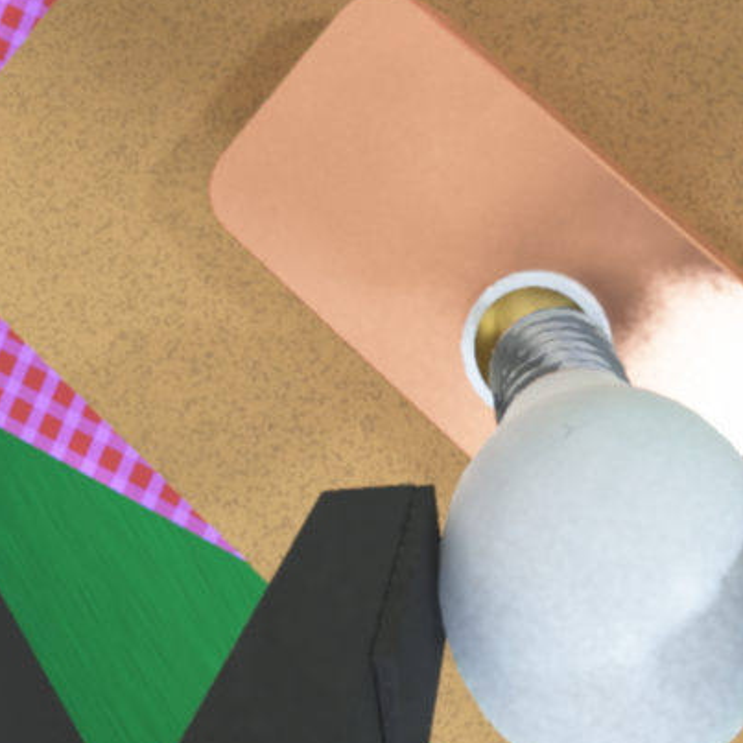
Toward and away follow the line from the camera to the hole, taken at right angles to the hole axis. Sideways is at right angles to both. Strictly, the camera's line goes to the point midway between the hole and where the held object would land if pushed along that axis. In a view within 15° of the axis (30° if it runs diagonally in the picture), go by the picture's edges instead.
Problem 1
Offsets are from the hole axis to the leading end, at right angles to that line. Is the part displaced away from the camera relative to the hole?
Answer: No
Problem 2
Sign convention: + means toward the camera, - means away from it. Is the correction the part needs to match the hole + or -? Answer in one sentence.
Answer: The correction is -.
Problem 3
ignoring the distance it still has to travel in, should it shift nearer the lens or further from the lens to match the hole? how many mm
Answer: further from the lens, 2.1 mm
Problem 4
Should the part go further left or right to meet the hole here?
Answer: left
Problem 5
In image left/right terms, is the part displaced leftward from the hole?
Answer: No
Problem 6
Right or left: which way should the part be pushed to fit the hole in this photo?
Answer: It should be pushed to the left.
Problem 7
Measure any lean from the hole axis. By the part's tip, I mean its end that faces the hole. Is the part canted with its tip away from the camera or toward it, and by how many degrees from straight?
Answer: Tip toward the camera, 5°
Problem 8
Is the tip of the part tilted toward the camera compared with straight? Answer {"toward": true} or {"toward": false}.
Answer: {"toward": true}
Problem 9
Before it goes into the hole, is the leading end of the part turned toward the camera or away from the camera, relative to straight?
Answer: toward
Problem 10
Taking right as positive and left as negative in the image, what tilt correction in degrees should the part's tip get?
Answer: 17°
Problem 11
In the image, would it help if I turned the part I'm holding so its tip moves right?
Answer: Yes
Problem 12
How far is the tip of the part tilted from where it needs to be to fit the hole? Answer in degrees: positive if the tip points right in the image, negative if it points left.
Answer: -17°
